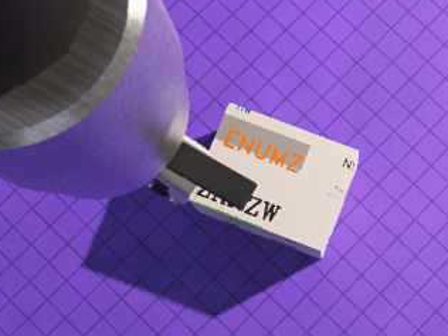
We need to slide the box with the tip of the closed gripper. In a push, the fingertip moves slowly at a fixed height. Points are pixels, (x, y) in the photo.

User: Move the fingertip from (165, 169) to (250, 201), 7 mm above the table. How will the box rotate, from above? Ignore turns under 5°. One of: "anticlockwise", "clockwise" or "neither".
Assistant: anticlockwise
